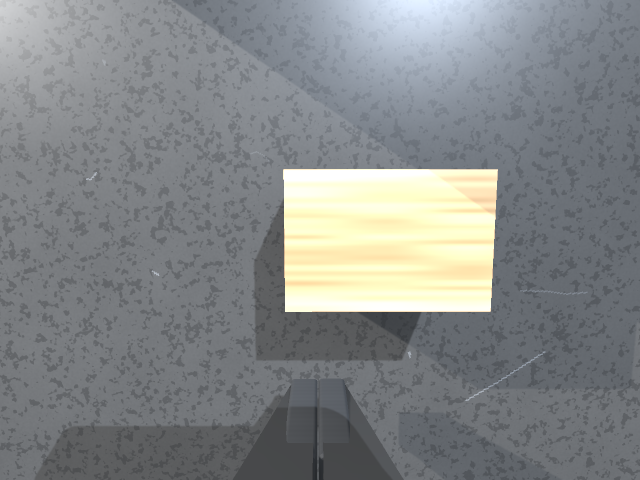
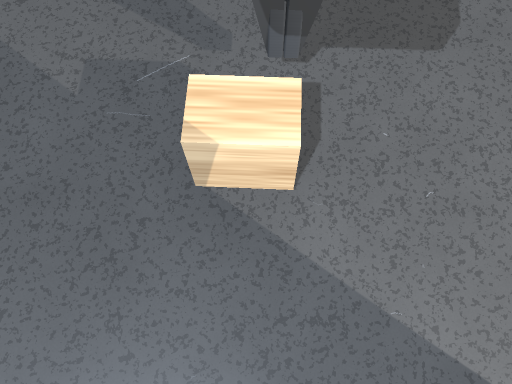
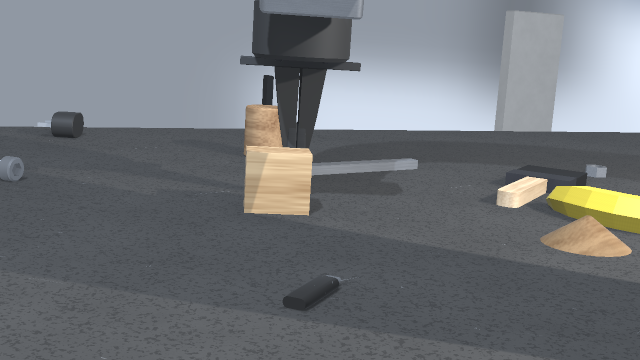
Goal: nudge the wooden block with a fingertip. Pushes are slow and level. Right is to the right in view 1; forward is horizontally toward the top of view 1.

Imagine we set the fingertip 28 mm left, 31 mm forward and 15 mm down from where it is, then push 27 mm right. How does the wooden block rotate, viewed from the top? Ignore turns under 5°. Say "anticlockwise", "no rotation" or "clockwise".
anticlockwise
